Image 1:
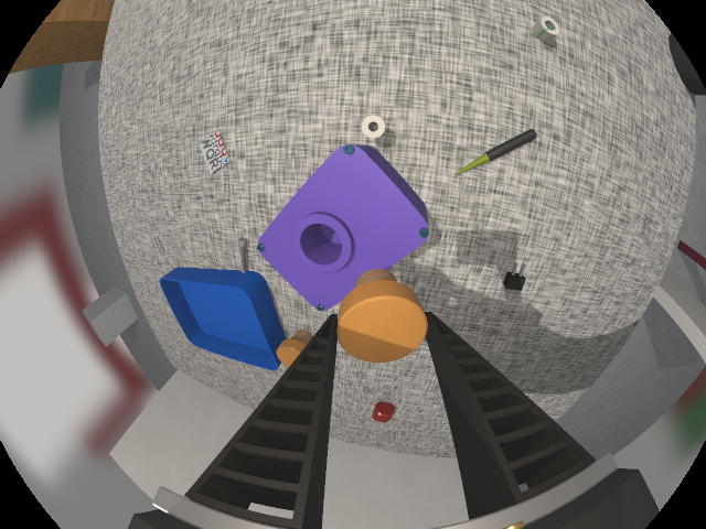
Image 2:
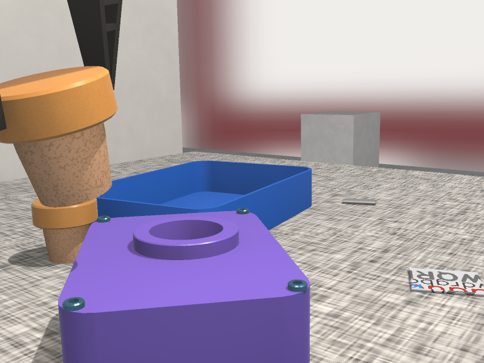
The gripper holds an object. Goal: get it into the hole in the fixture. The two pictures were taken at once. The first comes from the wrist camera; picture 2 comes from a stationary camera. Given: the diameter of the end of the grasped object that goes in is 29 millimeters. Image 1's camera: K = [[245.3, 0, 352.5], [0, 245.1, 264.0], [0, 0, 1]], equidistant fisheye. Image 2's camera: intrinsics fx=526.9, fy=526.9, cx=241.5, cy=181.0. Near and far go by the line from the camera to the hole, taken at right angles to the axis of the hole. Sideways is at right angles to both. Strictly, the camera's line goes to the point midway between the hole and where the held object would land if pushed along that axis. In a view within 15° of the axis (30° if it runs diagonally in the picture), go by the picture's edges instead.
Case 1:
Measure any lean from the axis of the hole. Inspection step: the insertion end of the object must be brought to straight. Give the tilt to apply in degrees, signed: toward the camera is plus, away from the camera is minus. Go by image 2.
10°
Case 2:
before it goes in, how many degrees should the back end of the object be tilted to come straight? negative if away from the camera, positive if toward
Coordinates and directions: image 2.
-10°
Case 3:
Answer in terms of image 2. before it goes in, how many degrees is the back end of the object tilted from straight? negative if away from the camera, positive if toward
+10°
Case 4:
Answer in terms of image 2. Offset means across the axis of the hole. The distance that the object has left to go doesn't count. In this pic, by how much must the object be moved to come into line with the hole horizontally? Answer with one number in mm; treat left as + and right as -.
-39.1 mm
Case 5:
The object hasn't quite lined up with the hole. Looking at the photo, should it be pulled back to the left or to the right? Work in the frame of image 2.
It should be pulled back to the right.
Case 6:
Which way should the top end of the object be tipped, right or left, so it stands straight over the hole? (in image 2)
It should be tipped right.
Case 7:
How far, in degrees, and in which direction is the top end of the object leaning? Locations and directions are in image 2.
10° to the left
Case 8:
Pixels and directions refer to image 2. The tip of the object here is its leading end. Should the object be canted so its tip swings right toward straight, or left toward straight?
Left
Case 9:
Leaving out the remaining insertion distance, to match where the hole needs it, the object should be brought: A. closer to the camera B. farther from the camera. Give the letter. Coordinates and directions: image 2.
B
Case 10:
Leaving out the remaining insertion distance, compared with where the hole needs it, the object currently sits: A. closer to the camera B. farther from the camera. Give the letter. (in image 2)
A
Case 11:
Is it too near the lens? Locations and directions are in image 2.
Yes
